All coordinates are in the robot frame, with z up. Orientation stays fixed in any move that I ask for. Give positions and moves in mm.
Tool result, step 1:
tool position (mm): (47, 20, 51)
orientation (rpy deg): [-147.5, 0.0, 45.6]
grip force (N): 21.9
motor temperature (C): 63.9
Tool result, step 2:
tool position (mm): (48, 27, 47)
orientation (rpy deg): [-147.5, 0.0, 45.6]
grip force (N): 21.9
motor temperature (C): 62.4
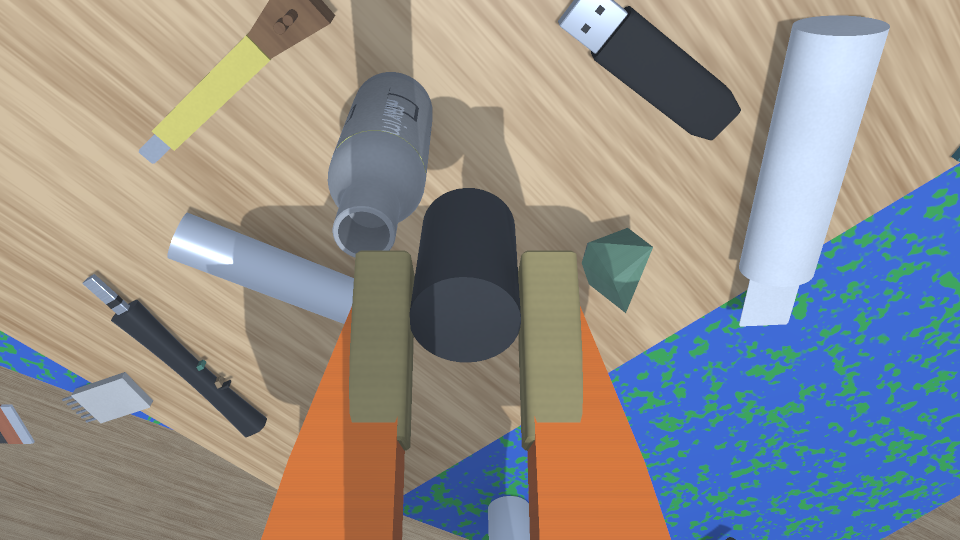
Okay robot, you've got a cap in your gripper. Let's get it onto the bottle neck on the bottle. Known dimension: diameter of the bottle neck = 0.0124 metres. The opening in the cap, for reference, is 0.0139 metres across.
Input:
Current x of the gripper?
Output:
48 mm

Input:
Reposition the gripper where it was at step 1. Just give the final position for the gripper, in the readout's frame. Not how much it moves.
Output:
(47, 20, 51)

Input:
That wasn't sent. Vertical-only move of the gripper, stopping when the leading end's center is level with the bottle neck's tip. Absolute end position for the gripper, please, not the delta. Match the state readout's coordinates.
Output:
(48, 27, 46)
